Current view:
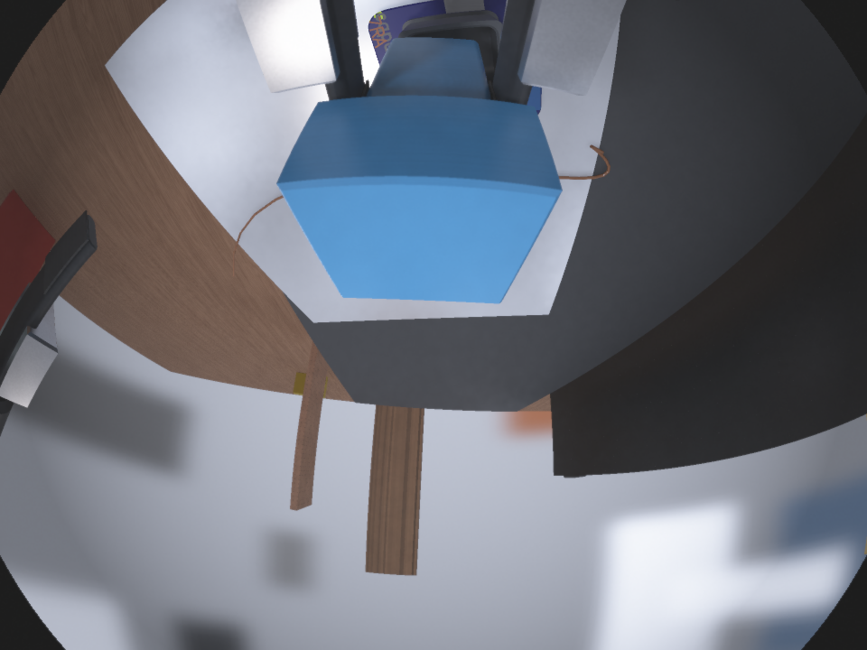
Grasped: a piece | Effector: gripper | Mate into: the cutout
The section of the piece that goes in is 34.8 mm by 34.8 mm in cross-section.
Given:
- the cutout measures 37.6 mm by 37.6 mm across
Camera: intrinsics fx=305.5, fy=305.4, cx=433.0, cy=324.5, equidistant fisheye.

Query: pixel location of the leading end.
(433, 72)

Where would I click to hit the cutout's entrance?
(456, 67)

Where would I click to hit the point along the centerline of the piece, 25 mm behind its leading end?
(431, 98)

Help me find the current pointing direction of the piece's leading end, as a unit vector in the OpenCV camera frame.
[0.04, -0.95, 0.32]

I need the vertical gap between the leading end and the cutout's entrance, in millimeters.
6.8

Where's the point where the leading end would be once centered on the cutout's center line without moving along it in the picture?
(457, 71)

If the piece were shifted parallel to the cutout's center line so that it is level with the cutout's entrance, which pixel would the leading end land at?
(434, 69)

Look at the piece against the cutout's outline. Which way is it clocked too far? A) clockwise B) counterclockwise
A

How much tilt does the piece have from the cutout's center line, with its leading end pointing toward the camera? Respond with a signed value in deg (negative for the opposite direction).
8

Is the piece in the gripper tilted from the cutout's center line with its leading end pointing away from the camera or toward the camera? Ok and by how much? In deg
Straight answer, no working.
8° toward

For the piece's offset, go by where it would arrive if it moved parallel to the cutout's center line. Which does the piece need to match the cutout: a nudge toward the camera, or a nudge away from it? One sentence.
It needs a nudge toward the camera.

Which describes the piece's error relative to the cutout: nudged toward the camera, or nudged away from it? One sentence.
It's nudged away from the camera.
